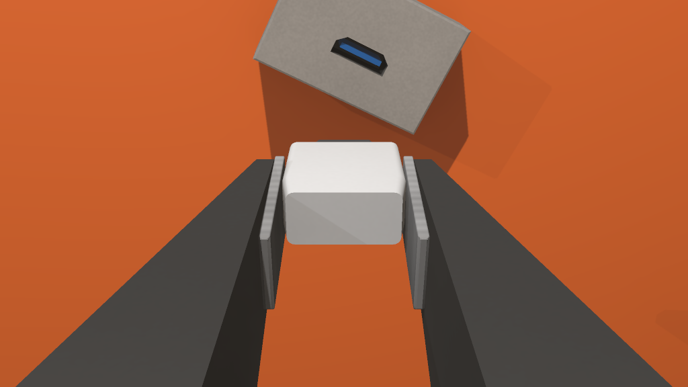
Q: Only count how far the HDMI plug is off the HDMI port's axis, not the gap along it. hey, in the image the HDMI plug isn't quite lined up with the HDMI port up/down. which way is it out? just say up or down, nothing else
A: down
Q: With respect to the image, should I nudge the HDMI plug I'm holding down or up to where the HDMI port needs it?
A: up
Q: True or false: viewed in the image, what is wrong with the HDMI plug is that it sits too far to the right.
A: False
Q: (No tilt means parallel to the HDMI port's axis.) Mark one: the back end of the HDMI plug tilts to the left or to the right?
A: left
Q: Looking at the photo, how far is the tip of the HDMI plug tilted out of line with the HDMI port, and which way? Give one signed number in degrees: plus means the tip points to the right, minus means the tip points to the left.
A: 3°
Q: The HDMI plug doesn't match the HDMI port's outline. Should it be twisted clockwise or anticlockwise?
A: clockwise
